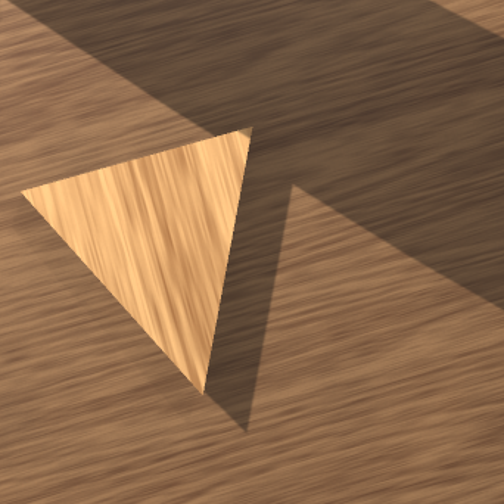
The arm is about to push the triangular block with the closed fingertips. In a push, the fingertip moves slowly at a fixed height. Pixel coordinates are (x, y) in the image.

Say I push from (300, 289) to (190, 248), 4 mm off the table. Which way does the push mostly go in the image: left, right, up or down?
left

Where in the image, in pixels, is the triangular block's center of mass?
(157, 236)

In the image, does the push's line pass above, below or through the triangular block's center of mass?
Through it

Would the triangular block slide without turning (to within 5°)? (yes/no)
yes
